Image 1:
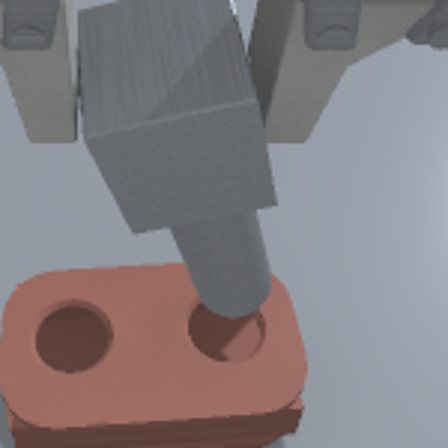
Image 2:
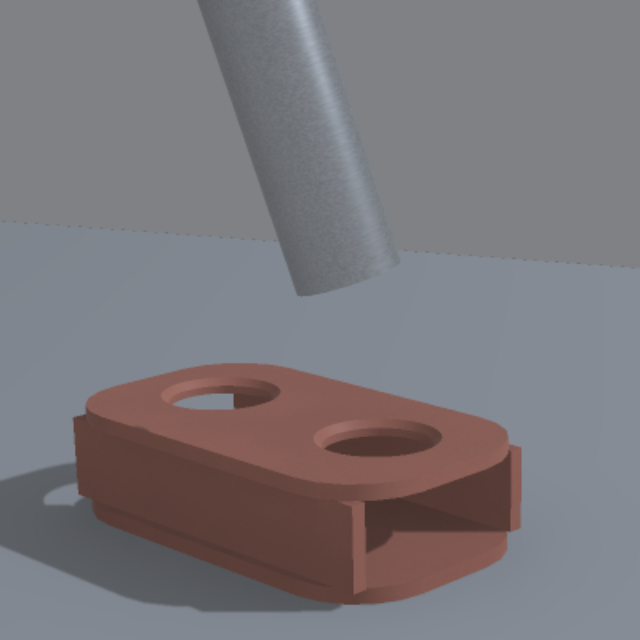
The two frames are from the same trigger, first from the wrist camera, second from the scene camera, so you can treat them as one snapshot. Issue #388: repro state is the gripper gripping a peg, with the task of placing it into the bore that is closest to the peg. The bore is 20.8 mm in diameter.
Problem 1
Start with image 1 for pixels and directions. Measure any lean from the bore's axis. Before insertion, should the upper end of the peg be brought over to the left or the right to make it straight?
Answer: right
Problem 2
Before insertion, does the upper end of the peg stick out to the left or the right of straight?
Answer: left
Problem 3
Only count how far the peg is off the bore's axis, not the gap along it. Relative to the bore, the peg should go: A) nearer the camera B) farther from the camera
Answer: B
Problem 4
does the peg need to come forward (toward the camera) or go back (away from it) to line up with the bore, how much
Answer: back, 5.5 mm
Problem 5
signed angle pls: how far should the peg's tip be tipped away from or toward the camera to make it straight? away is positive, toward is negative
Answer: -13.9°
